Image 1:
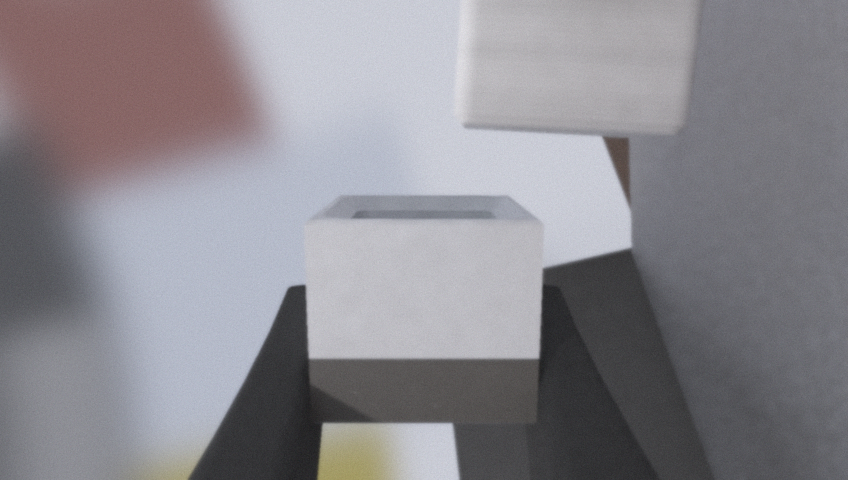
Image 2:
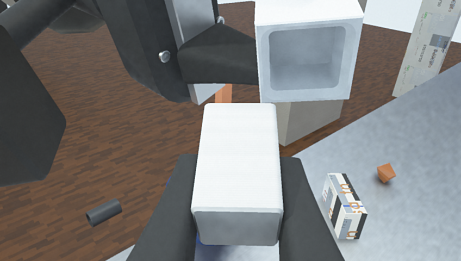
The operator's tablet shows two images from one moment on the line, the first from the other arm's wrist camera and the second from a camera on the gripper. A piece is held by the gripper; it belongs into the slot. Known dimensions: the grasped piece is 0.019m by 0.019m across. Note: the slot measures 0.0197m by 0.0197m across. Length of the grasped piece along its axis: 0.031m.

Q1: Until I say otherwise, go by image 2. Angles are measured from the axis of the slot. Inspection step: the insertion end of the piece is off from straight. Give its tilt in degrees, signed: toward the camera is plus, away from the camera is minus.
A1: 3°
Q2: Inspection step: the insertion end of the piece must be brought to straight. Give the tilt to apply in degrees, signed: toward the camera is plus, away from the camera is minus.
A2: -3°
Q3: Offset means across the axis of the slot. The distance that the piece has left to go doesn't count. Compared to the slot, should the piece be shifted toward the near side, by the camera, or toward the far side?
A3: Toward the near side, 12.7 mm.
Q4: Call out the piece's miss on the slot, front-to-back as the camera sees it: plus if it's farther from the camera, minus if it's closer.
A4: +12.7 mm
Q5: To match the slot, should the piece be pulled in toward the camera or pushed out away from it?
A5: Pulled in
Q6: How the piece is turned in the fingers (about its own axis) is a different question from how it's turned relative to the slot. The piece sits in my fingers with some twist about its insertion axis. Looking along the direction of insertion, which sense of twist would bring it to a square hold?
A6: Clockwise
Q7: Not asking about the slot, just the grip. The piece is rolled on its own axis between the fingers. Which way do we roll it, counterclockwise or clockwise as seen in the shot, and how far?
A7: Clockwise, 2°
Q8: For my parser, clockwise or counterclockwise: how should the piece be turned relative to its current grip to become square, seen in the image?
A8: clockwise
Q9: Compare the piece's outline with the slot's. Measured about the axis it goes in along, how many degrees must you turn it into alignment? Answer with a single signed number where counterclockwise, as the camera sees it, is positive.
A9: +5 degrees
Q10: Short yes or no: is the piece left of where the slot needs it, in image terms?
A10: Yes
